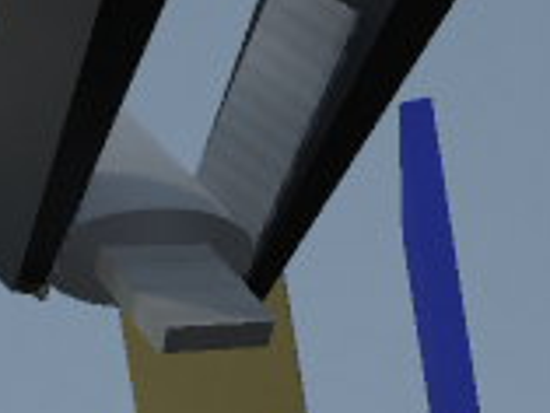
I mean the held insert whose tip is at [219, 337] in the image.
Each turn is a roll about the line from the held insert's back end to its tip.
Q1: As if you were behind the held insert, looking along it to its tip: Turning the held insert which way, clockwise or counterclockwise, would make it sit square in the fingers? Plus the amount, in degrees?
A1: 16° counterclockwise

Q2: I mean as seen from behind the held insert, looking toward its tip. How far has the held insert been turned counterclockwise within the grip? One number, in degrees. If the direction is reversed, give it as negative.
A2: -16

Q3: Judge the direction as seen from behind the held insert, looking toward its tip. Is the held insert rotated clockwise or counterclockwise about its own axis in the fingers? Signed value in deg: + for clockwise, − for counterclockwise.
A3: 16
